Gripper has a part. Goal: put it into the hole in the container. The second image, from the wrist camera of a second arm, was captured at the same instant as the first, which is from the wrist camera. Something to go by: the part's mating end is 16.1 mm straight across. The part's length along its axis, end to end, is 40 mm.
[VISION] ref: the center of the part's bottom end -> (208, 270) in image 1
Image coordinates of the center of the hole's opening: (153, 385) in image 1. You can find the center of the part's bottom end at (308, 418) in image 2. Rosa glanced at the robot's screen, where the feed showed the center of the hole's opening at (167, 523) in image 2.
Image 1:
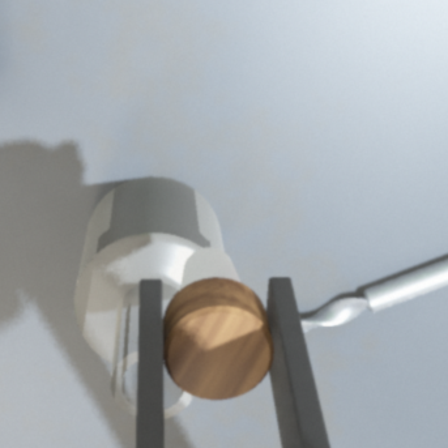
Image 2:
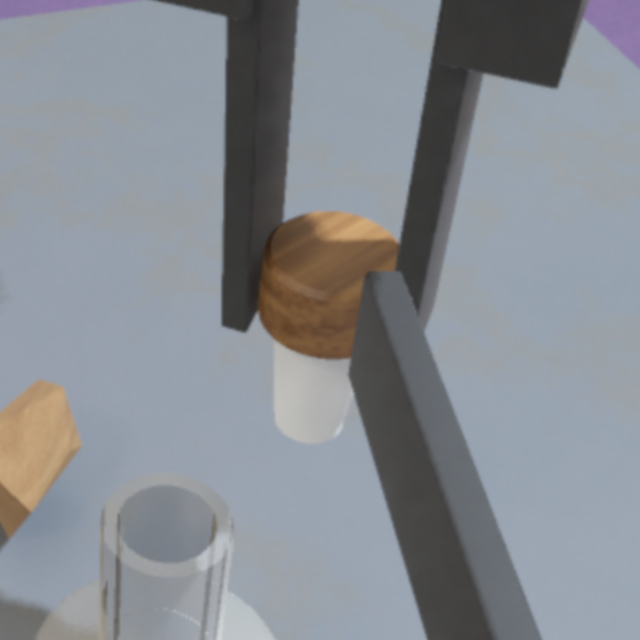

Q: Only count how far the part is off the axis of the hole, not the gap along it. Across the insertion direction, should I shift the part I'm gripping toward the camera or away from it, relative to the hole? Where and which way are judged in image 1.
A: I should shift it away from the camera.
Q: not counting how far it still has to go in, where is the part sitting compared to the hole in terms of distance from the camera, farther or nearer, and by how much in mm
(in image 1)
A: nearer, 33 mm
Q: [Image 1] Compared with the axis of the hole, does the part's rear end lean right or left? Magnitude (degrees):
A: 0 deg
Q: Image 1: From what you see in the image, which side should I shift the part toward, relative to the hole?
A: The left
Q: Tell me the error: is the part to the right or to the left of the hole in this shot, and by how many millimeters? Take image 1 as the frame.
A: To the right, 16 millimeters
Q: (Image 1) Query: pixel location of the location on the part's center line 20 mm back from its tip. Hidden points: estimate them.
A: (213, 309)
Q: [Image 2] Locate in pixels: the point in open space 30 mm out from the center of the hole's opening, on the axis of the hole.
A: (175, 397)
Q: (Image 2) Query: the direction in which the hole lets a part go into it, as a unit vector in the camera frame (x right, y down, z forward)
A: [0.01, 0.74, 0.67]
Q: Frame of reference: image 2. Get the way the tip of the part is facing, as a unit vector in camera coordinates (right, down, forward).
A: [0.02, 0.72, 0.69]
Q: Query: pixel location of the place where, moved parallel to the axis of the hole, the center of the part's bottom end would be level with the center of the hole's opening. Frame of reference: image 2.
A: (308, 419)
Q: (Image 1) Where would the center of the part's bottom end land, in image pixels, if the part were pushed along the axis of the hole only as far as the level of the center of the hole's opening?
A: (208, 269)
